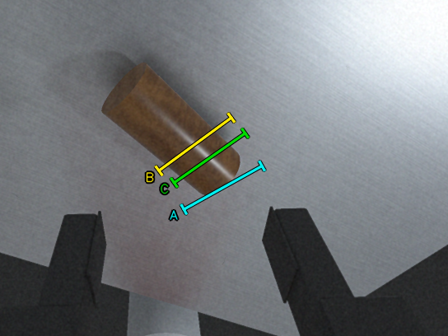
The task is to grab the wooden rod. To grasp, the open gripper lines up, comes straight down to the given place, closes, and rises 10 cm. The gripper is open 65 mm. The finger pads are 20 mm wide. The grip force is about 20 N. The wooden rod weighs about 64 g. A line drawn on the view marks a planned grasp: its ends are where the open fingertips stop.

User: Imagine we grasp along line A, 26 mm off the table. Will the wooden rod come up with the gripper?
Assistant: No
